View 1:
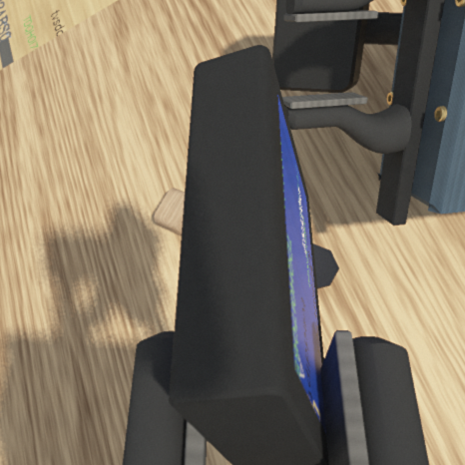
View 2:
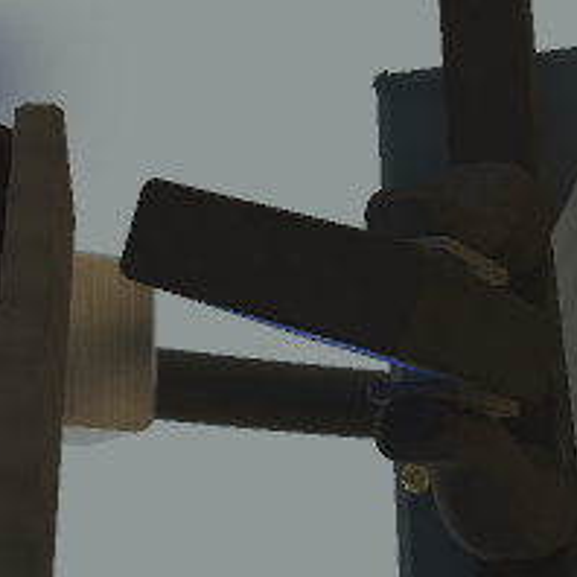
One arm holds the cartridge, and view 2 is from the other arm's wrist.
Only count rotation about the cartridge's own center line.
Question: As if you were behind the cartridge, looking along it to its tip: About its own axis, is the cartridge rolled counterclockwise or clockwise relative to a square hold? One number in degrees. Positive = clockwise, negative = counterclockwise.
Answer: -18
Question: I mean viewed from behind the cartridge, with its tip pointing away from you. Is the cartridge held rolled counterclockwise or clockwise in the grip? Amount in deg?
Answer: counterclockwise, 18°
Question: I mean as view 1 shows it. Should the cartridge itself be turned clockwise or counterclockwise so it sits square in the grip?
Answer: clockwise
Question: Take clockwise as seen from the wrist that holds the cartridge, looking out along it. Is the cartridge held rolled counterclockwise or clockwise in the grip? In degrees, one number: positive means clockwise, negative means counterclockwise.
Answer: -18
